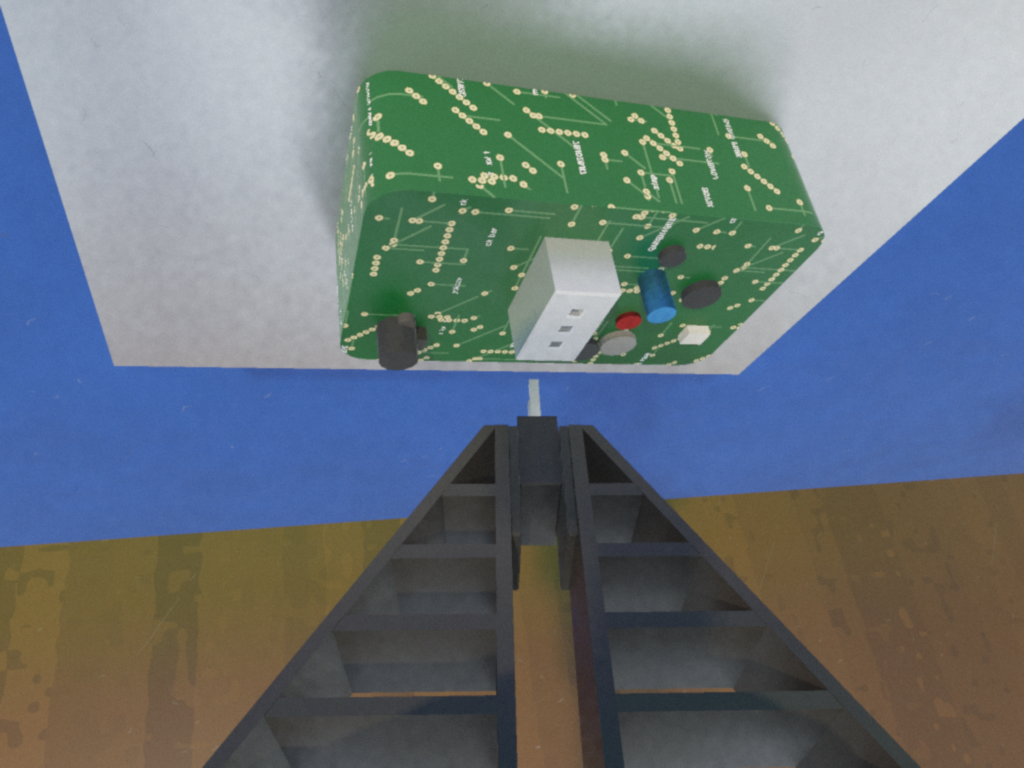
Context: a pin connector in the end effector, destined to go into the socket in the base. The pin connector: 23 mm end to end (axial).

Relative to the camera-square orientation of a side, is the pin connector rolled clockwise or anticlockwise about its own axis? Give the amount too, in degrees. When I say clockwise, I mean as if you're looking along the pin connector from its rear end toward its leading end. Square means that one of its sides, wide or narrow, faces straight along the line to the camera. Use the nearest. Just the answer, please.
clockwise, 4°
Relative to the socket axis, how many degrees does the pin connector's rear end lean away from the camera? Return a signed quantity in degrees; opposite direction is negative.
-18
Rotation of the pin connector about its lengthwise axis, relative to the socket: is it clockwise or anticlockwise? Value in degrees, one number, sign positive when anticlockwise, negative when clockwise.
14
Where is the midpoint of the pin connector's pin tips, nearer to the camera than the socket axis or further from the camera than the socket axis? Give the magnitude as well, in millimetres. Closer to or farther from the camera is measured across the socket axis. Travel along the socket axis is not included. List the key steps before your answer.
Leading end at [532, 403], socket at [566, 330]
Gap along the axis ≈ 10.0 mm
Pushed straight in, it lands at [523, 353]
Its miss has a component of 14.5 px further from the camera
Scale that way ≈ 2.83 px/mm
Offset = 14.5 / 2.83 = 5.1 mm
So: further, 5.1 mm
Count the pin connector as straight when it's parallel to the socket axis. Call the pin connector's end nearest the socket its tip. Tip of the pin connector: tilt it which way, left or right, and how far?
4° to the left
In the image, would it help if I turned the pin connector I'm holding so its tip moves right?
No
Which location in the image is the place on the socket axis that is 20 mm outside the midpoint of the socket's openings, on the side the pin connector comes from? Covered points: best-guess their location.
[588, 438]
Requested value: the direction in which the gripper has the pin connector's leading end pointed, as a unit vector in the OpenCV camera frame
[-0.02, -0.72, 0.70]
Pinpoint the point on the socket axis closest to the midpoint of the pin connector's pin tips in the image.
[576, 382]
